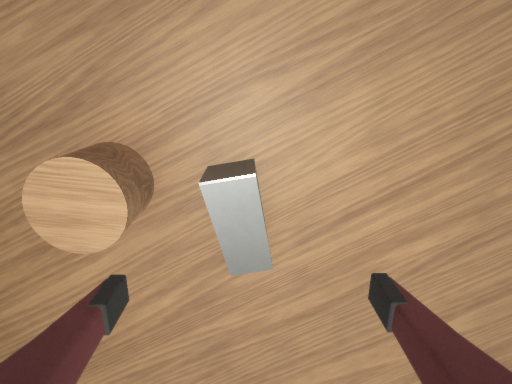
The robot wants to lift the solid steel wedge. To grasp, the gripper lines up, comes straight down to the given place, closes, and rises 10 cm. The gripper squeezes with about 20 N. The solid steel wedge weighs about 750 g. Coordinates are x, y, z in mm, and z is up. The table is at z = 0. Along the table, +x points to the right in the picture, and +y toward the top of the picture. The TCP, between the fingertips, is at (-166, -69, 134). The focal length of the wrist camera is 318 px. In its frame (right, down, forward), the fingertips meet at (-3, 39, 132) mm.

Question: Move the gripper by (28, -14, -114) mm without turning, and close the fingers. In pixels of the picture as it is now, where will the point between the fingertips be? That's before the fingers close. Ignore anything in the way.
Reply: (285, 215)

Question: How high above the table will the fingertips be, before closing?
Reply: 20 mm

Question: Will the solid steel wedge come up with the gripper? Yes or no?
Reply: No

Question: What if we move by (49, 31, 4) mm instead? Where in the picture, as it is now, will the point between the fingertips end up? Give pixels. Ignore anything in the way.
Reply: (379, 221)

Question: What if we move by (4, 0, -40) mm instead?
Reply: (257, 242)

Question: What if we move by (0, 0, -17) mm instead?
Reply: (249, 265)

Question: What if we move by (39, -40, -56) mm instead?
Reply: (311, 288)

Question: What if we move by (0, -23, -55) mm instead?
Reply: (249, 265)

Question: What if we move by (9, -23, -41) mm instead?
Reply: (266, 279)

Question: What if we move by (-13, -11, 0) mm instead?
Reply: (220, 310)

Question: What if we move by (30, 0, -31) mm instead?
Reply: (308, 250)
